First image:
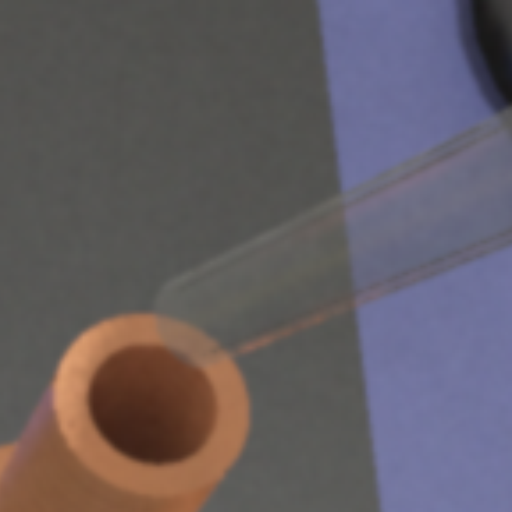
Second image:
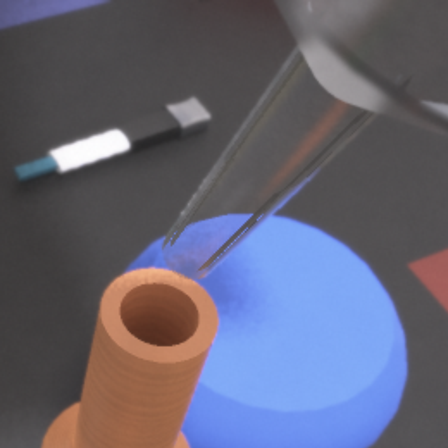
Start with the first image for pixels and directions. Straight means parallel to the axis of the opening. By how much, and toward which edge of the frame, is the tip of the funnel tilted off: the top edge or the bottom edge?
3° toward the top edge
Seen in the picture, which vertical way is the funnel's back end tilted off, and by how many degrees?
Down, 3°
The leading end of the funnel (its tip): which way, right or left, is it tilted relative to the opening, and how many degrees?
Left, 22°
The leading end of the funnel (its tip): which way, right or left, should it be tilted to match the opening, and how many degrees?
Right, 22°
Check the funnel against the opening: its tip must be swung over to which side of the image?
Right
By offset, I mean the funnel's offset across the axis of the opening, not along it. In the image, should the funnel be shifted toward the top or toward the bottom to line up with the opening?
Toward the bottom
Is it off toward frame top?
Yes
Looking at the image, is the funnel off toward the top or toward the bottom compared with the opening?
It's off toward the top of the image.
